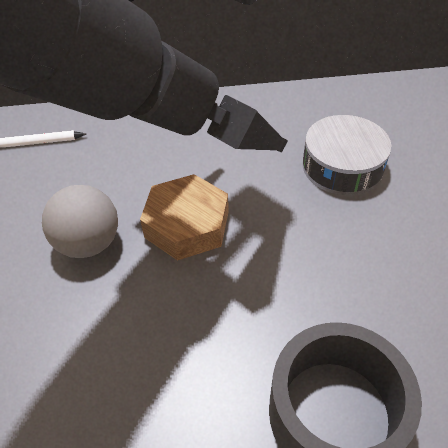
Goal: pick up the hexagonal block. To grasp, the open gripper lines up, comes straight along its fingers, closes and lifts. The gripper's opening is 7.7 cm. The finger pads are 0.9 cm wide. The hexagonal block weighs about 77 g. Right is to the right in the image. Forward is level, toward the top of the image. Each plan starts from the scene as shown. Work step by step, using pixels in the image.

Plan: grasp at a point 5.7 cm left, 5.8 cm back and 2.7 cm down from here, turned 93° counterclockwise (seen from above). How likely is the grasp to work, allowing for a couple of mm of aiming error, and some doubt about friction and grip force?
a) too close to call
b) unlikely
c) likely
Open fingertips: [154, 216] and [211, 167]
Their height above the table: 4.4 cm
Way in: clear.
Between the pads: nothing. They close 1.9 cm to the side of it.
Answer: b

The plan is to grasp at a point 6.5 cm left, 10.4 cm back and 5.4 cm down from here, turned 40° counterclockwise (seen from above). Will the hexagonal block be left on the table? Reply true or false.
Open fingertips: [132, 250] and [218, 251]
Their height above the table: 1.6 cm
Way in: clear.
The fingers overlap it by 0.3 cm from their tips.
They only catch its edge, so the first finger pushes it aside.
Answer: true
